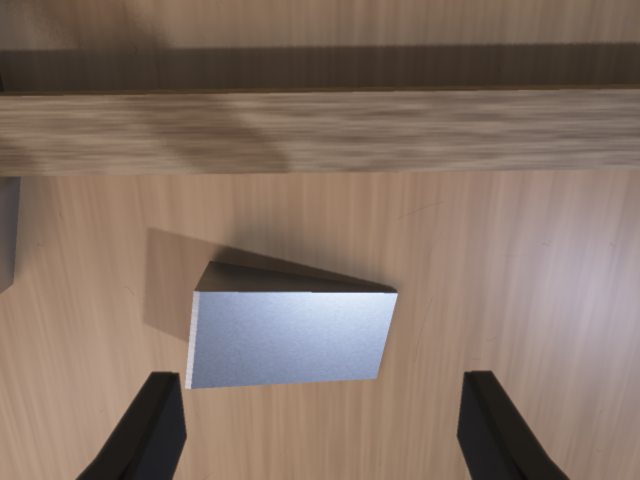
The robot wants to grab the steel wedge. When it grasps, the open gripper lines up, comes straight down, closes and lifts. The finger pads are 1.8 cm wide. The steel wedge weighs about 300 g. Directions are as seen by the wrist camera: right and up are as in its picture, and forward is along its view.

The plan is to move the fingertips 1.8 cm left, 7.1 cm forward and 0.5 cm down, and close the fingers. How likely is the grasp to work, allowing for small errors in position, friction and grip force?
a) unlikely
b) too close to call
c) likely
a

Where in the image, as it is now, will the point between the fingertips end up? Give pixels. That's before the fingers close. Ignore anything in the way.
[272, 354]

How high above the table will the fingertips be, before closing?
1.3 cm
